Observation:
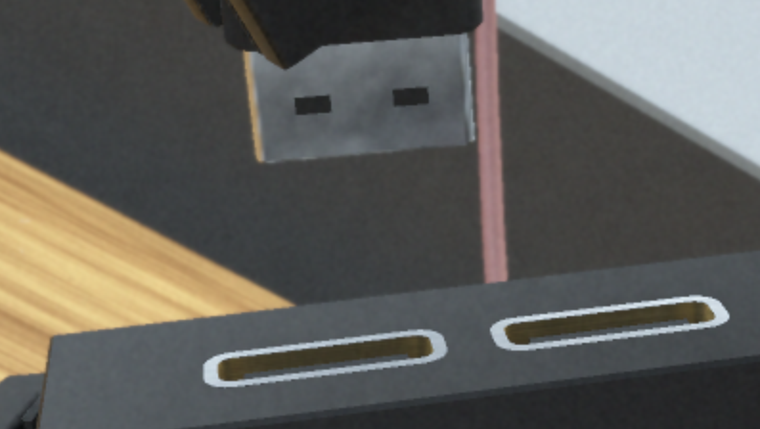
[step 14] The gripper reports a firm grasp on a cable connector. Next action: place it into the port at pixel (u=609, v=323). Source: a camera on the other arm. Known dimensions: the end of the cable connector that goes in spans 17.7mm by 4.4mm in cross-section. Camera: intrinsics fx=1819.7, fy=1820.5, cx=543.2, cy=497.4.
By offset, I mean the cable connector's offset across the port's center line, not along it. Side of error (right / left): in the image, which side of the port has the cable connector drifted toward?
Left

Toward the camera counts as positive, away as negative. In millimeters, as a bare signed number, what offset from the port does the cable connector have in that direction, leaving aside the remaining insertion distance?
2.1

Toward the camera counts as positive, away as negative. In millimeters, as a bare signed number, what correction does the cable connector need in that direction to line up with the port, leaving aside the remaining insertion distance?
-2.1

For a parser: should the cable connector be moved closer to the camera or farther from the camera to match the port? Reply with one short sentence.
It should be moved farther from the camera.

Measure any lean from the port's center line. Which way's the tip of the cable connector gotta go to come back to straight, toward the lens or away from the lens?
Away

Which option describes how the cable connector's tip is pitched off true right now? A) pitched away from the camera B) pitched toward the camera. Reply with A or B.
B
